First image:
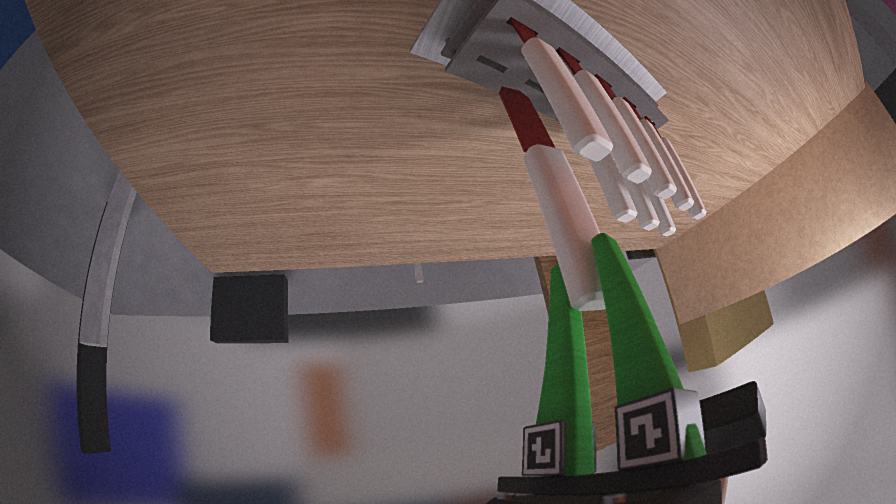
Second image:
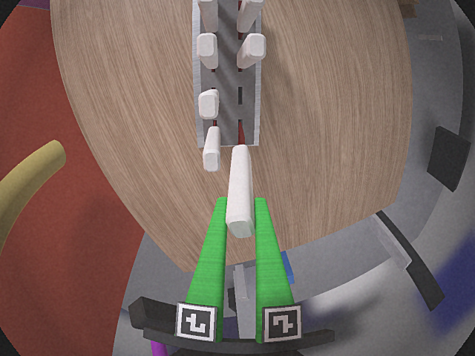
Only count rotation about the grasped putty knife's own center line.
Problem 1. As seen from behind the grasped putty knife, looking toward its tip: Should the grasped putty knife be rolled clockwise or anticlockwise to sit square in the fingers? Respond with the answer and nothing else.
clockwise
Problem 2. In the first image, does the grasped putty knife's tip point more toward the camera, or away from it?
away
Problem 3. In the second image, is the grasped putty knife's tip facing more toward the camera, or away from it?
away
